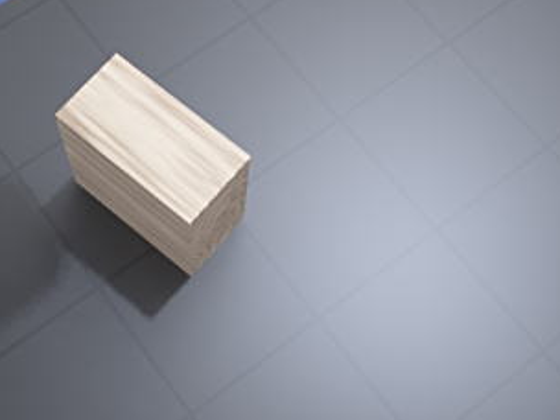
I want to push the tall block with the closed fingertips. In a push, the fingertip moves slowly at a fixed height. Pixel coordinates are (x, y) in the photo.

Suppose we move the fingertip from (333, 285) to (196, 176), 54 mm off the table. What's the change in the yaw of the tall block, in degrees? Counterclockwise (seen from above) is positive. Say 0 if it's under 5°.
0
